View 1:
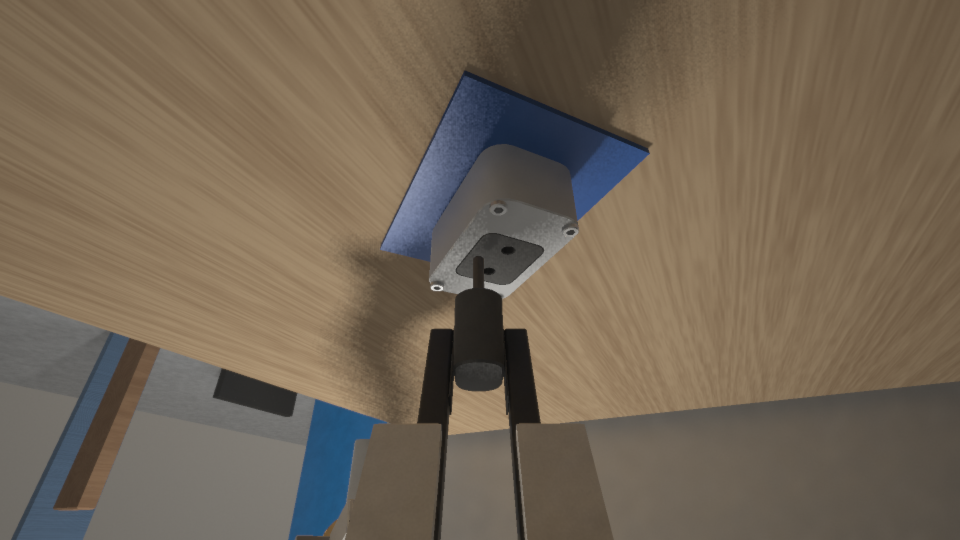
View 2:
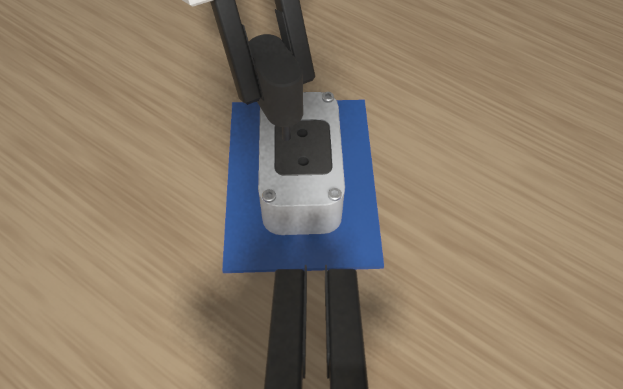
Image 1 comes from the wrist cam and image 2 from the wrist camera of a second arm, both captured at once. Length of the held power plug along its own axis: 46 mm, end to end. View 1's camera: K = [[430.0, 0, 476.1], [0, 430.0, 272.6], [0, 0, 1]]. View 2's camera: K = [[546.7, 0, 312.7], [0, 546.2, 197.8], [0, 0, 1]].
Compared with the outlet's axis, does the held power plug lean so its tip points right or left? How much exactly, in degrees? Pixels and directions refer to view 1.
0 deg
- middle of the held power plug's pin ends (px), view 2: (278, 125)
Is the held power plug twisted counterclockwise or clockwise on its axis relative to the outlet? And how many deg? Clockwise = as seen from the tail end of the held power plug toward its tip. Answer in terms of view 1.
counterclockwise, 25 deg
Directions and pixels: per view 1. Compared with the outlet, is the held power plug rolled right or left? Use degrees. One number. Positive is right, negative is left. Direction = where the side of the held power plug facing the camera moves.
-25
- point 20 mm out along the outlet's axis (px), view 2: (302, 121)
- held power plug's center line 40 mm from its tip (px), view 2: (274, 68)
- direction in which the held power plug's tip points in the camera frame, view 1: [0.00, -0.85, 0.52]
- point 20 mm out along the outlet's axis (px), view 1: (499, 300)
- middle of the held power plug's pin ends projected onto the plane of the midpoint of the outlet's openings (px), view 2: (279, 139)
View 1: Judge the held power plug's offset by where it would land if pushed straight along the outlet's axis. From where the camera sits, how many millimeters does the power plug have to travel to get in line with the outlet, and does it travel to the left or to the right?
8.6 mm, to the right
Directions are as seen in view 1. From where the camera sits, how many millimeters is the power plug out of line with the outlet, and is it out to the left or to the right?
8.6 mm, to the left
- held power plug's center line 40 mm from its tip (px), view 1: (478, 362)
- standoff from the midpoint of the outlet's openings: 11.1 mm
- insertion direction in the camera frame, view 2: [-0.01, 0.54, 0.84]
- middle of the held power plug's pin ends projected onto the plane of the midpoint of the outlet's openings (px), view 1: (478, 248)
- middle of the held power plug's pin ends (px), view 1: (478, 270)
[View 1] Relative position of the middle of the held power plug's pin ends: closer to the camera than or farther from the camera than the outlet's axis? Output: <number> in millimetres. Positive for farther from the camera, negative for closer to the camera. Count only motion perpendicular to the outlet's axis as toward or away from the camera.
-10.3
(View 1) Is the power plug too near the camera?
Yes
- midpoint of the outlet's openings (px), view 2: (302, 146)
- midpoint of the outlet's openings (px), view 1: (498, 261)
